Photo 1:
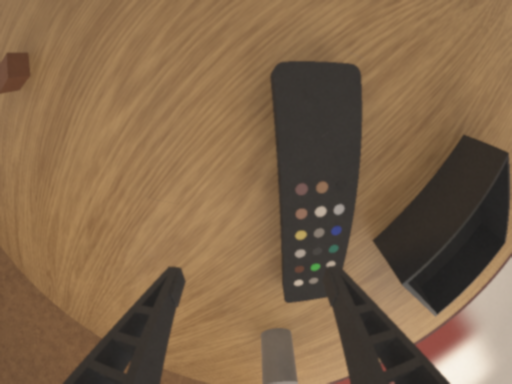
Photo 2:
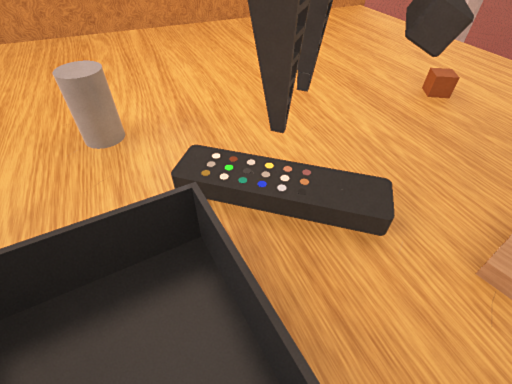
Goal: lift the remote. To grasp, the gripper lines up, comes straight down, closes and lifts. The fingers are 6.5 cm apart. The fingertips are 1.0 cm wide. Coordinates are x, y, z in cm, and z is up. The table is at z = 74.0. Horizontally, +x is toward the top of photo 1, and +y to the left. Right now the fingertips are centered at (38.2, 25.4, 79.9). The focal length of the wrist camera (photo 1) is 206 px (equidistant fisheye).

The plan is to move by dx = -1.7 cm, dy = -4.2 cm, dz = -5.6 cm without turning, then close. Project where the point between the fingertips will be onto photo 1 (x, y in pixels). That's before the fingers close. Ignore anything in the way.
(311, 231)

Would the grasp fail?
No

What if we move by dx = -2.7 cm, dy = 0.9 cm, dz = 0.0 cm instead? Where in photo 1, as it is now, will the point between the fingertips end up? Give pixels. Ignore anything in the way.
(237, 308)

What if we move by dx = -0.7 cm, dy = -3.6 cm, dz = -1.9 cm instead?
(318, 257)

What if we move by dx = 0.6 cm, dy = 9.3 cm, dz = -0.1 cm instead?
(87, 250)
